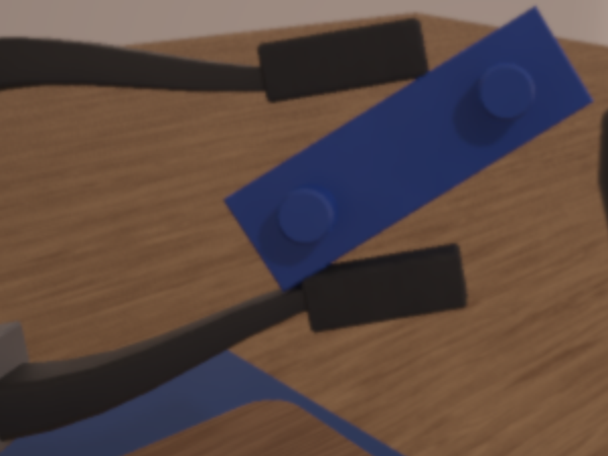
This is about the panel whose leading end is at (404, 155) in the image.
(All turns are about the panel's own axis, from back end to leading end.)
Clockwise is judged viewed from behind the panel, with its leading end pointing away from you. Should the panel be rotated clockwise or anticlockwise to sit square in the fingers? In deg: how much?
anticlockwise, 22°
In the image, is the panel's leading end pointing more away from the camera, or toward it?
toward
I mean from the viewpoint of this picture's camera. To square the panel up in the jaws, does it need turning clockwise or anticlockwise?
clockwise
